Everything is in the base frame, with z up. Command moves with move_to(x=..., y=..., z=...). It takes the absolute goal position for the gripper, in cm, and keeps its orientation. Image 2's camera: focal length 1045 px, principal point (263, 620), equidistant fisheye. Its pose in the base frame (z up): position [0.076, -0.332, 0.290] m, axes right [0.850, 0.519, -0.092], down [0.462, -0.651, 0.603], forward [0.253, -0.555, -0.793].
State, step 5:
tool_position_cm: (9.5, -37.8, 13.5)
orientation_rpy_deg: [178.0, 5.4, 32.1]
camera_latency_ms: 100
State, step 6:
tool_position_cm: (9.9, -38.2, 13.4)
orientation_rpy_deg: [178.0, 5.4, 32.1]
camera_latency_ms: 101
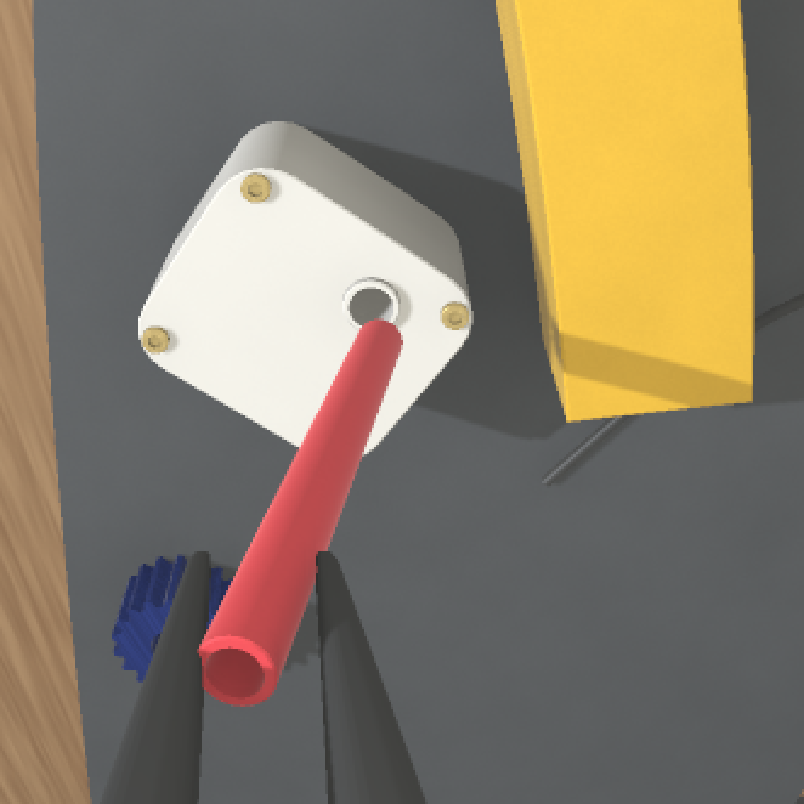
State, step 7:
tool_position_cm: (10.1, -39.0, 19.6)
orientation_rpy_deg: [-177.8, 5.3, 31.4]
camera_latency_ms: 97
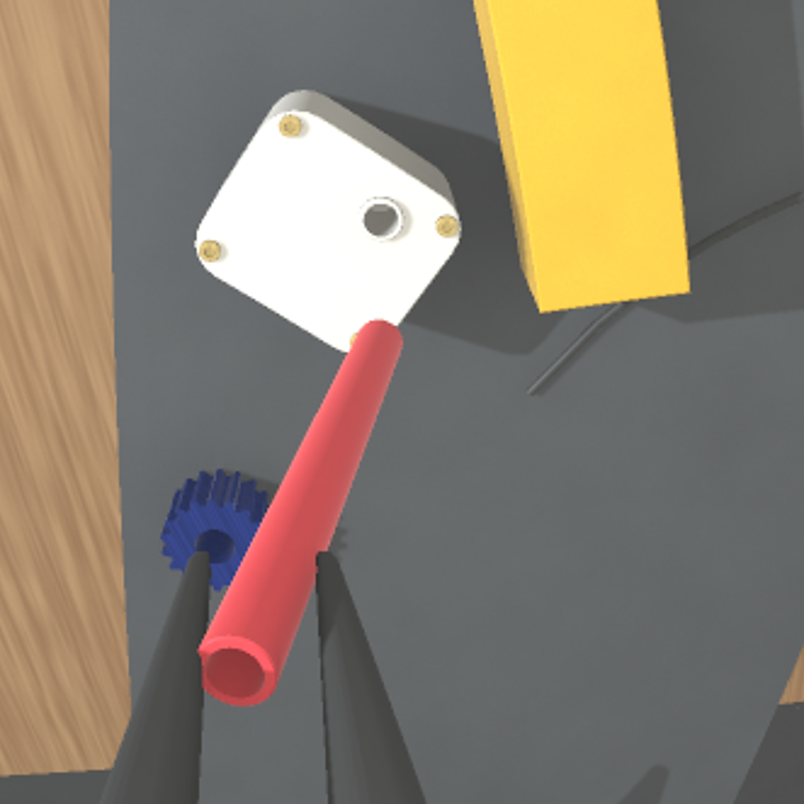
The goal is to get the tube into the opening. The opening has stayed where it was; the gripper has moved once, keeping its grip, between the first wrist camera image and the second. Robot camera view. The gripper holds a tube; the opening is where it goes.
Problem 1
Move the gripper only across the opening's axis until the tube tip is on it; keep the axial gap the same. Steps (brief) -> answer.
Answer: Now at (10.1, -39.0, 19.6)
Move by (0.0, 0.1, 0.0)
x: 10.1 + 0.0 = 10.1
y: -39.0 + 0.1 = -38.9
z: 19.6 + 0.0 = 19.6
So: move_to(x=10.1, y=-38.9, z=19.6)
